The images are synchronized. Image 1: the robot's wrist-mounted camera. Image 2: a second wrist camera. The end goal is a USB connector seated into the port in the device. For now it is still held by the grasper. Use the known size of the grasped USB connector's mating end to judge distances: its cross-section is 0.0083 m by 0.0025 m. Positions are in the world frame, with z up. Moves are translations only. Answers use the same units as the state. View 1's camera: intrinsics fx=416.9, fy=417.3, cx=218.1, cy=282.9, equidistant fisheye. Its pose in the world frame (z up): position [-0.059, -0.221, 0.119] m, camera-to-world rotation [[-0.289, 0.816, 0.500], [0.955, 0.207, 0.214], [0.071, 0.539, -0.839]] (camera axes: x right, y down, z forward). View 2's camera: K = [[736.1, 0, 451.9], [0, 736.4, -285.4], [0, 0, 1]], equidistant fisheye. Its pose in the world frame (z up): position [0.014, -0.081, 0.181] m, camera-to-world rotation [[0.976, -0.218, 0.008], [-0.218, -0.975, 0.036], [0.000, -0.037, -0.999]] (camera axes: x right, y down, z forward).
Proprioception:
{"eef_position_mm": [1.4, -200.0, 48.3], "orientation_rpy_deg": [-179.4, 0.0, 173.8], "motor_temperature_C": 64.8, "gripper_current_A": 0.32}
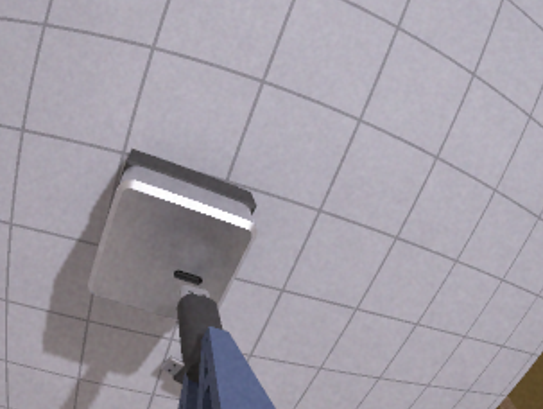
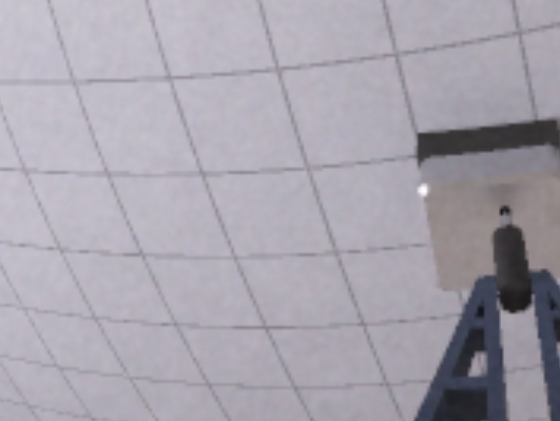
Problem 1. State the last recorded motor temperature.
64.8 C

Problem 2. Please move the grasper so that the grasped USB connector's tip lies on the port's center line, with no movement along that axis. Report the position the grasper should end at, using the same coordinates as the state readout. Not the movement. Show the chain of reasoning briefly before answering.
Now at [1.4, -200.0, 48.3]
Move by [-0.1, -1.8, 0.0]
x: 1.4 - 0.1 = 1.3
y: -200.0 - 1.8 = -201.8
z: 48.3 + 0.0 = 48.3
Answer: [1.3, -201.8, 48.3]
